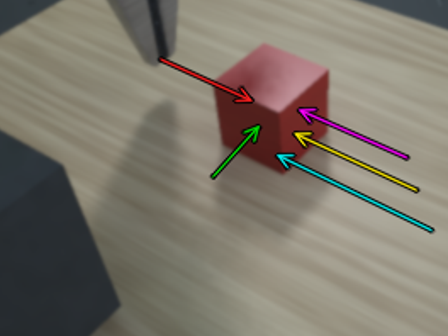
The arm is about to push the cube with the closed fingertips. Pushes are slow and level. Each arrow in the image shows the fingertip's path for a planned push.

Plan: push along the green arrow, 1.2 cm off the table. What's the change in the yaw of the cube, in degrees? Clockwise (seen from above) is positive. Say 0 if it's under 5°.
0
